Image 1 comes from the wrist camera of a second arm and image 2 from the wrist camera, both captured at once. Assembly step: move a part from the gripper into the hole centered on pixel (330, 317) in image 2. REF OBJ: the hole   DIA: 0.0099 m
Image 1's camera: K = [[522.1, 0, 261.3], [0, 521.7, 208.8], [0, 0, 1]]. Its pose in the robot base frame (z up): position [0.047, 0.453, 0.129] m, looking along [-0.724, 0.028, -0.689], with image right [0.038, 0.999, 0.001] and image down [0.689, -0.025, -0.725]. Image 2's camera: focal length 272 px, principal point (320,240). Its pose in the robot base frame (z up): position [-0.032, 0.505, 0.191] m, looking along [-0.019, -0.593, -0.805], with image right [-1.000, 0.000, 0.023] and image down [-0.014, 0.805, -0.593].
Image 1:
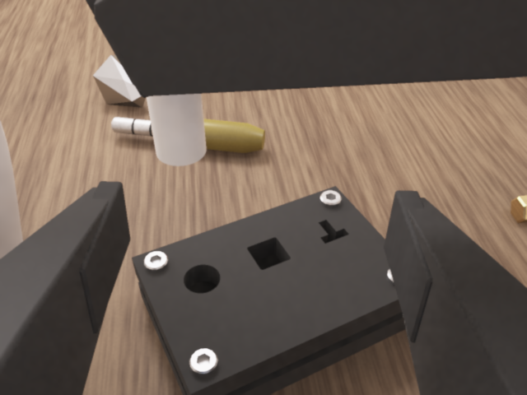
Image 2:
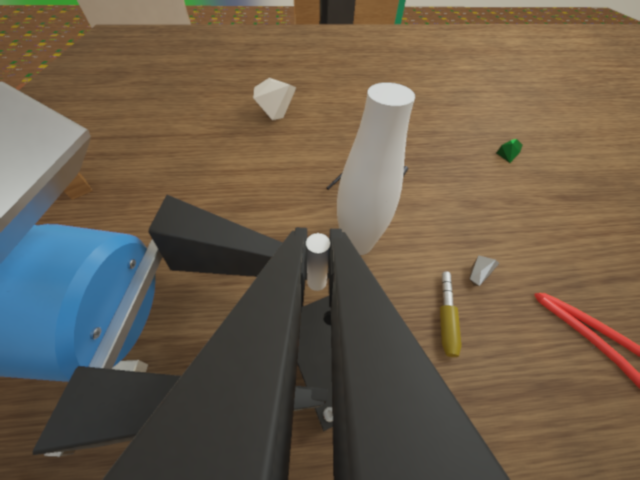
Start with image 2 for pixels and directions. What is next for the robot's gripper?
Shift the part 9.5 mm right and 1.3 mm to the far side. Then slide it straight in.
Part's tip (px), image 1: (181,150)
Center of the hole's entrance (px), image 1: (201,278)
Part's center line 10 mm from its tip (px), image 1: (175,104)
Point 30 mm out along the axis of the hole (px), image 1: (191,196)
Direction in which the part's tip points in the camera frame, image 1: [0.00, 0.72, 0.69]
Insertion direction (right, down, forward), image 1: [0.00, 0.72, 0.69]
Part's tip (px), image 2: (316,282)
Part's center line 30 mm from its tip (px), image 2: (318,248)
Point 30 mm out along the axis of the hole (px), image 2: (333,298)
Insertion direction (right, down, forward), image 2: [-0.02, 0.59, 0.80]
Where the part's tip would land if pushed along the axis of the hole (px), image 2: (315,318)
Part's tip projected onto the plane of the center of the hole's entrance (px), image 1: (201,308)
